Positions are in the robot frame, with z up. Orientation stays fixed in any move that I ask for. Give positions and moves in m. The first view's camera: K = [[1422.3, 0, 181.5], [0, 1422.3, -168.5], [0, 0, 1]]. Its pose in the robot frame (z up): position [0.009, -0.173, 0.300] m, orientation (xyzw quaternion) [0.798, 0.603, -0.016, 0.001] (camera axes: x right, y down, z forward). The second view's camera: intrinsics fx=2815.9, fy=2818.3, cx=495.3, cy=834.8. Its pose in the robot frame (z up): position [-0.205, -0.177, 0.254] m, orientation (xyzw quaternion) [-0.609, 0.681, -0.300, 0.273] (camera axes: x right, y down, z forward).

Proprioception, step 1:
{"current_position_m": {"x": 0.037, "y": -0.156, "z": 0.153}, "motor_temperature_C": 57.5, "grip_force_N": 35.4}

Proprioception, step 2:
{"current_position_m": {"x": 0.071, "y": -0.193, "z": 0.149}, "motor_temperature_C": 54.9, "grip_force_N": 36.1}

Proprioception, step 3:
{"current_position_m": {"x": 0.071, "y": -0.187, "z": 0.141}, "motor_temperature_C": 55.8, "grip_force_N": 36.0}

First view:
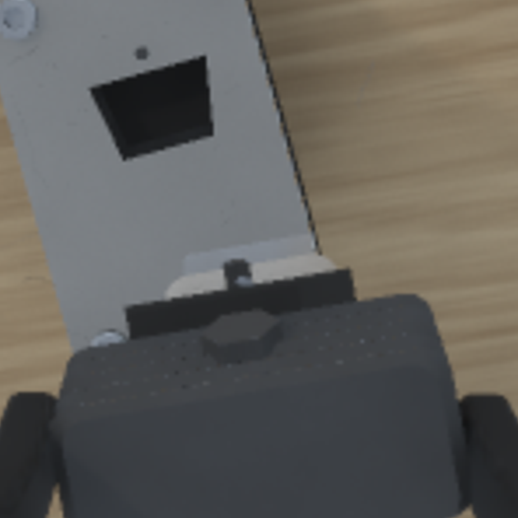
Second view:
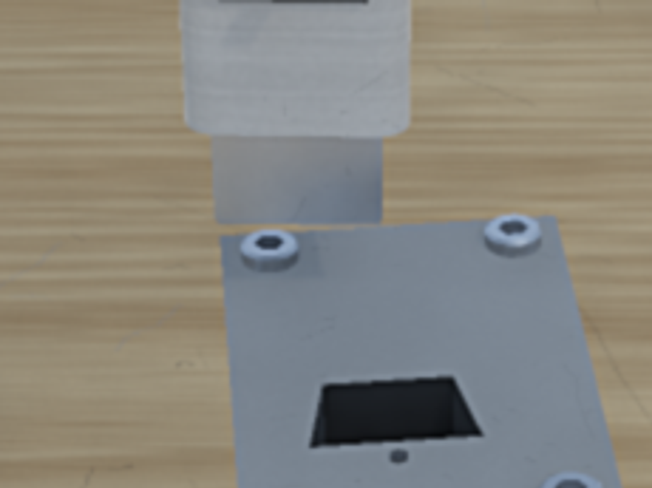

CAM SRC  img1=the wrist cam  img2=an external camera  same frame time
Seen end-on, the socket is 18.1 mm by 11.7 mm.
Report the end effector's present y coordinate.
-0.187 m
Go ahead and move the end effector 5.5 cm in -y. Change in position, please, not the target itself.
{"x": 0.000, "y": -0.055, "z": 0.000}
